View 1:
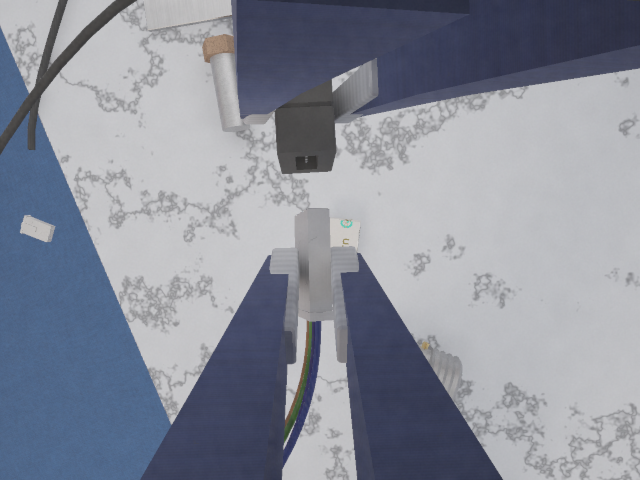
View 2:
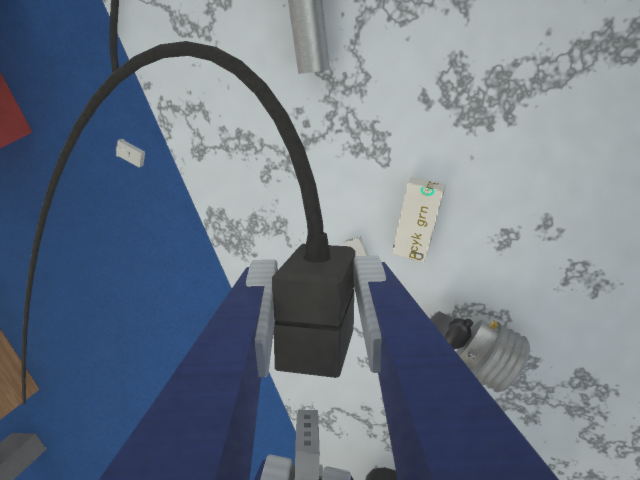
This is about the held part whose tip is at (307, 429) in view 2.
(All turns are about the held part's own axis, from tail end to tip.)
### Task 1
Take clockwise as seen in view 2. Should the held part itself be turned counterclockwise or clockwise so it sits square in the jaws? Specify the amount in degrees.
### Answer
15° clockwise
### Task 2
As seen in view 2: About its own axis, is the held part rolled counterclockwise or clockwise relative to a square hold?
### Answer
counterclockwise
